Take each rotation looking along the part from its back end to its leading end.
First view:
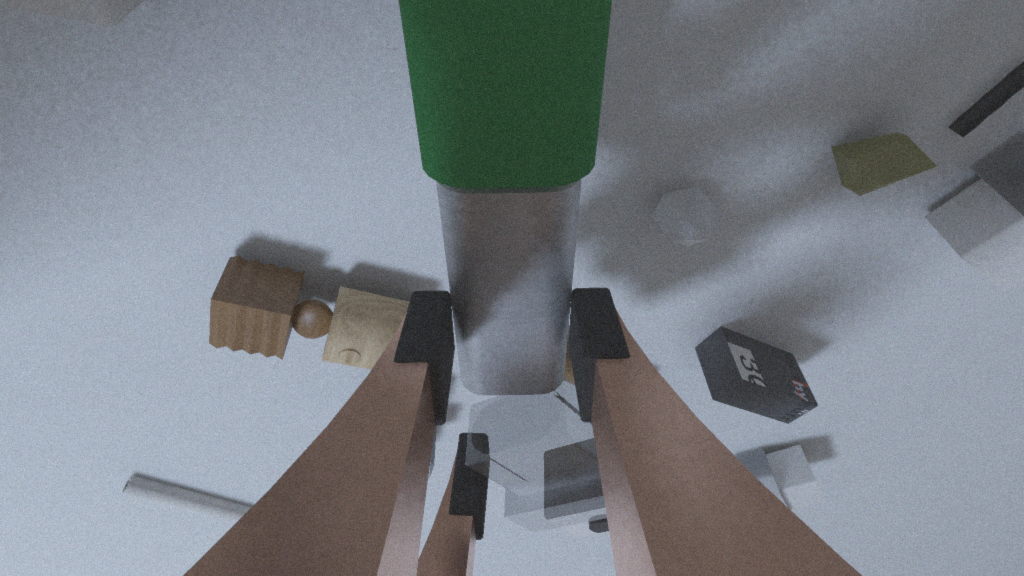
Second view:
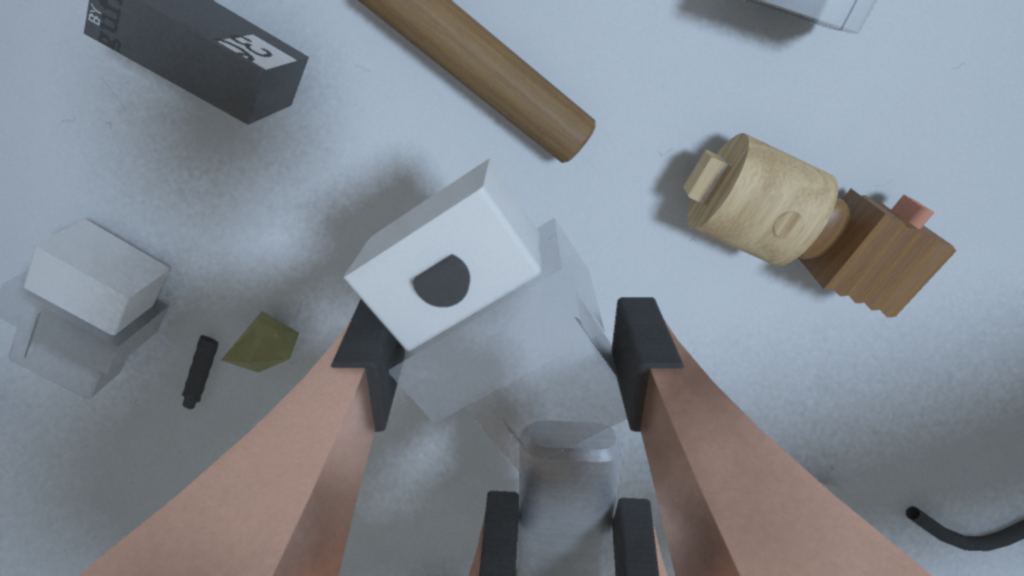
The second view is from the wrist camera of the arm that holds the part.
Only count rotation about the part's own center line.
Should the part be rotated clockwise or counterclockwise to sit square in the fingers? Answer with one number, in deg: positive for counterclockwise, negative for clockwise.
+2
